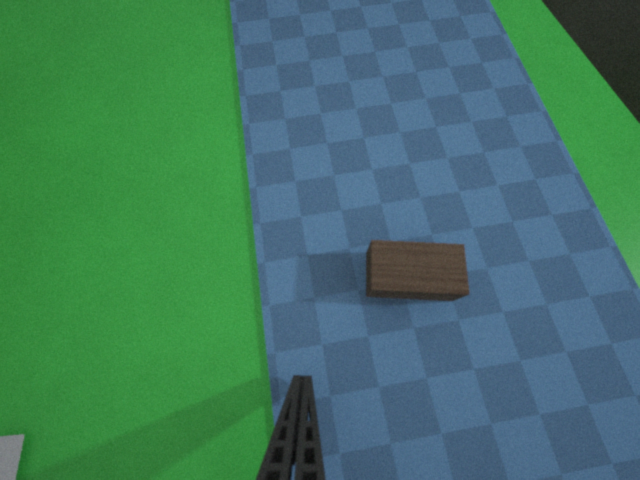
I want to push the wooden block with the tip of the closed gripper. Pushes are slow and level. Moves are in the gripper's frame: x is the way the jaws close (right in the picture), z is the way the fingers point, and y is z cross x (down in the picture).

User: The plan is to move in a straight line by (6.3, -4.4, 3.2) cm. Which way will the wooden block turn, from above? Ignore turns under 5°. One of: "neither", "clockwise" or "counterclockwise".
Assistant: neither
